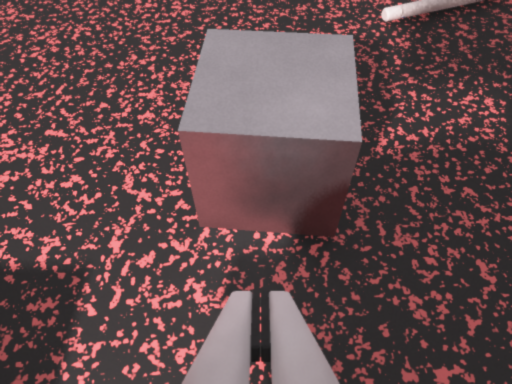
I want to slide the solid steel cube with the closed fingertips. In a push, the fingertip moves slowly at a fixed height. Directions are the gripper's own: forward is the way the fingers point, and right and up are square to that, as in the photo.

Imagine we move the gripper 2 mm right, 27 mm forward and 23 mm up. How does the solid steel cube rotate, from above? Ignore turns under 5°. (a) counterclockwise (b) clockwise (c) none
c
